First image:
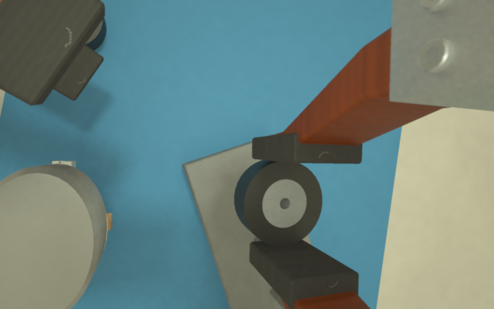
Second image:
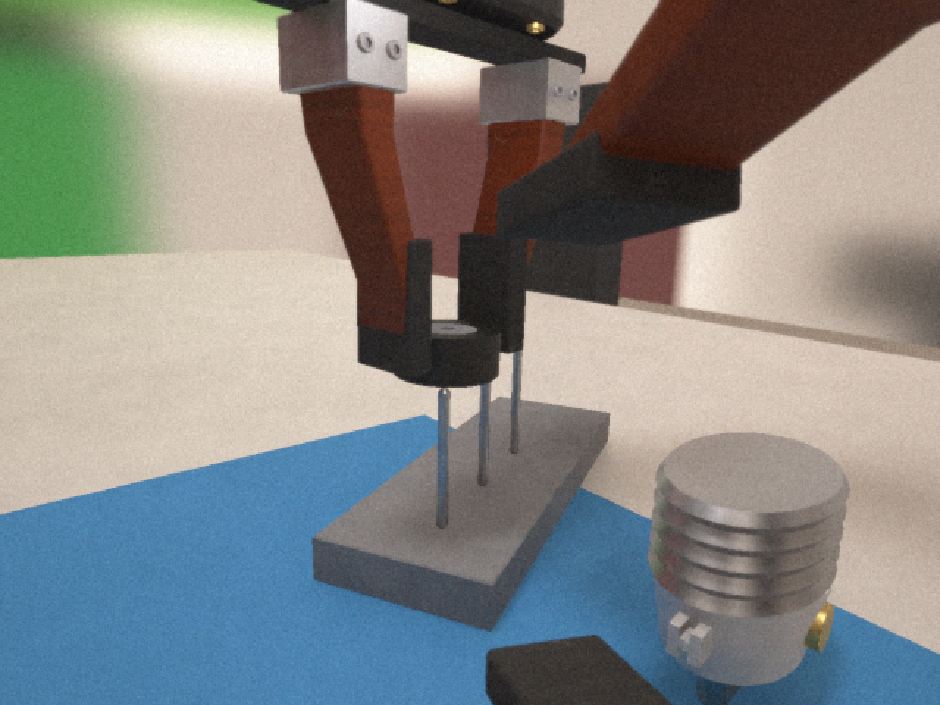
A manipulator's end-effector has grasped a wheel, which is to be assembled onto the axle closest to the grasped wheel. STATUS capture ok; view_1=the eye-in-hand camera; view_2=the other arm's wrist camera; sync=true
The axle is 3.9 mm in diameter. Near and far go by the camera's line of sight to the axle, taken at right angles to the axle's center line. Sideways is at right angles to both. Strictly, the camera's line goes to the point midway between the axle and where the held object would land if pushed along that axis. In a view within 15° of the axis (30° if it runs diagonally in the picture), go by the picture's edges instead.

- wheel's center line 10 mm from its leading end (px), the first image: [280, 201]
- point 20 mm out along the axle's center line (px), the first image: [291, 208]
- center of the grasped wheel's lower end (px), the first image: [270, 196]
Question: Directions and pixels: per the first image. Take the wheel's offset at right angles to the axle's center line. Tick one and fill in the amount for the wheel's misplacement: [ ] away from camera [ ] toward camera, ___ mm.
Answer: Toward camera, 3.0 mm
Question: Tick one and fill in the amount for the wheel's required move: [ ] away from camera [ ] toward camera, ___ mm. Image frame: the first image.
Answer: Away from camera, 3.0 mm
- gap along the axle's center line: 5.6 mm
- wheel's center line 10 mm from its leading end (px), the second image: [446, 341]
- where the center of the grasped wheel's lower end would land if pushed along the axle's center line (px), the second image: [445, 391]
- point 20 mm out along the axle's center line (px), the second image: [445, 325]
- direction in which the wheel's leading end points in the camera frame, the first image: [-0.31, -0.04, 0.95]
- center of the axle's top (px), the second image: [444, 388]
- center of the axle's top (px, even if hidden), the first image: [270, 199]
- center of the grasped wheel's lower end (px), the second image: [445, 374]
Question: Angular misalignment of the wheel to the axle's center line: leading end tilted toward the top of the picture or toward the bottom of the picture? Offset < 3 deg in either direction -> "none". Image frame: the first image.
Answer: none
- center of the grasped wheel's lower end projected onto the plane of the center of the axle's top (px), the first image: [265, 194]
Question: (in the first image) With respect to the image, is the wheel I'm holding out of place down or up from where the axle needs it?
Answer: up
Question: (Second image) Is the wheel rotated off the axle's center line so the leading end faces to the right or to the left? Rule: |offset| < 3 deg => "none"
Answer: none
